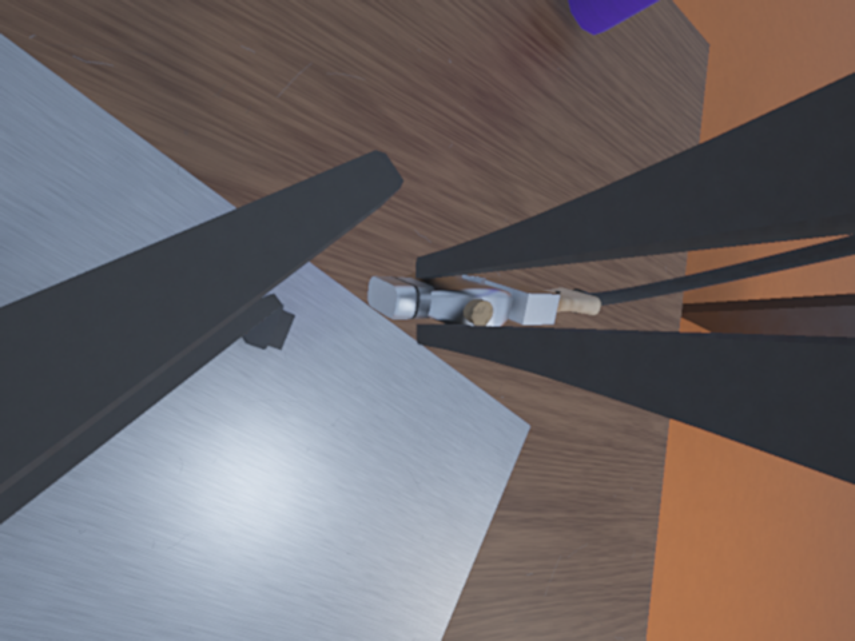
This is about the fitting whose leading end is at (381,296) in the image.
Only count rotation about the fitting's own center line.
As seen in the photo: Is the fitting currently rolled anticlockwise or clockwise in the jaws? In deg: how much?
15° clockwise
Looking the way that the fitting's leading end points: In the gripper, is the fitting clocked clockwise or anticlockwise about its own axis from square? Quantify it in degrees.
15° anticlockwise
